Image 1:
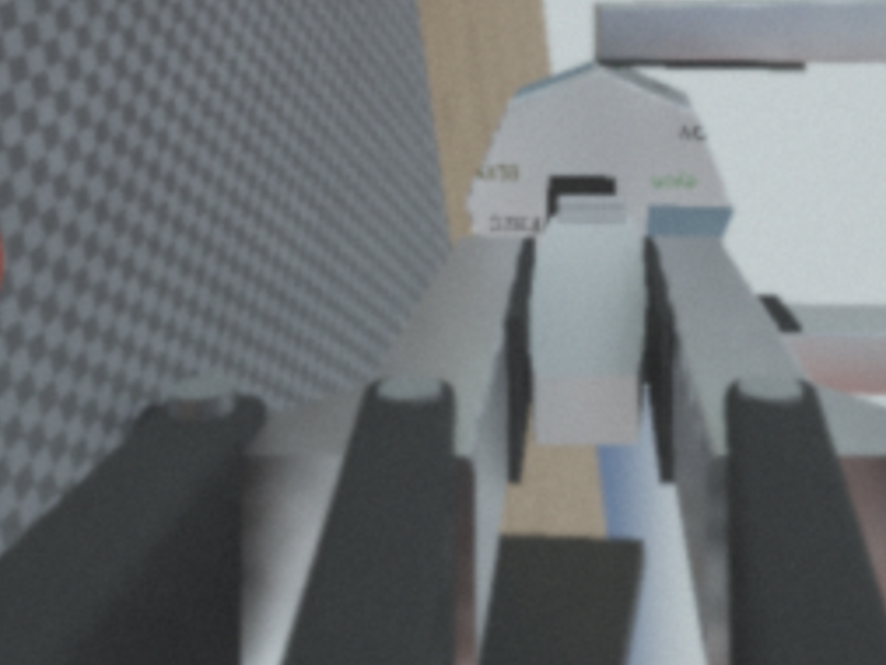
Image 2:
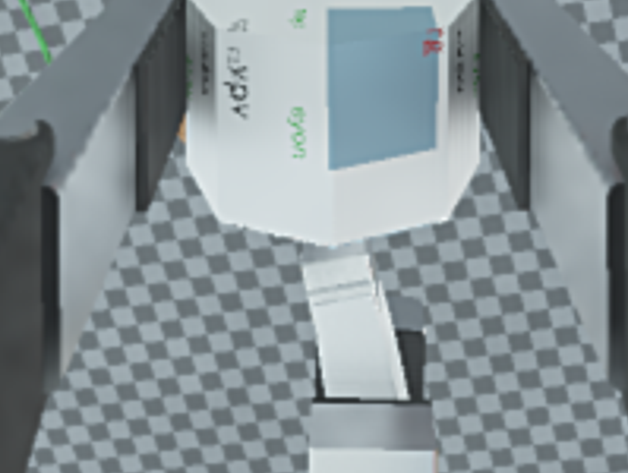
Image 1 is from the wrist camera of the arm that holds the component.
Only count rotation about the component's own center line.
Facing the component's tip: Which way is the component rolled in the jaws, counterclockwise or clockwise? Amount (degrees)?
0°

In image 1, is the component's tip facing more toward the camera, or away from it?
Away
